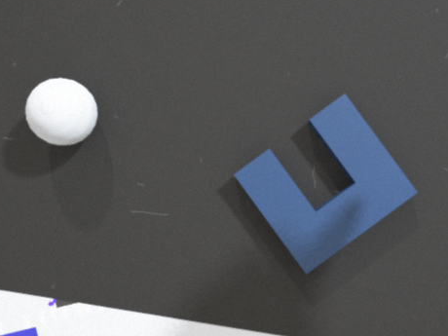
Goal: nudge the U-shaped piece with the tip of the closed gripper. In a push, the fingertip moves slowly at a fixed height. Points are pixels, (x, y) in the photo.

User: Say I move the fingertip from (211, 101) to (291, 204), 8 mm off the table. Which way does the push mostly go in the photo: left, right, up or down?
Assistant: down

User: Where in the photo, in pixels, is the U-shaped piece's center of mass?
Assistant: (328, 188)

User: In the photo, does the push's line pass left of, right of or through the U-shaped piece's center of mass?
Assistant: Left of it

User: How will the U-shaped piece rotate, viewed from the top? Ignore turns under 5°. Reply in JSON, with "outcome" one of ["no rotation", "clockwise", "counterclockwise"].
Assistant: {"outcome": "counterclockwise"}
